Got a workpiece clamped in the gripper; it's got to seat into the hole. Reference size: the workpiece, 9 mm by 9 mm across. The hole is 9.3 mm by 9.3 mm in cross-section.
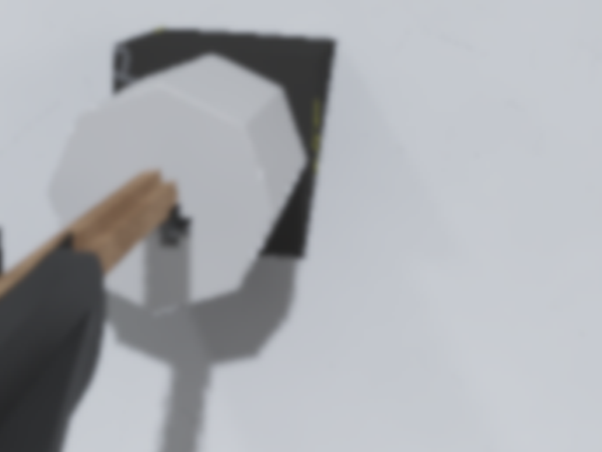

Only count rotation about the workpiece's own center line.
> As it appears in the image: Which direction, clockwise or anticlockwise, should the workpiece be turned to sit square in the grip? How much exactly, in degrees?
Clockwise, 12.0°
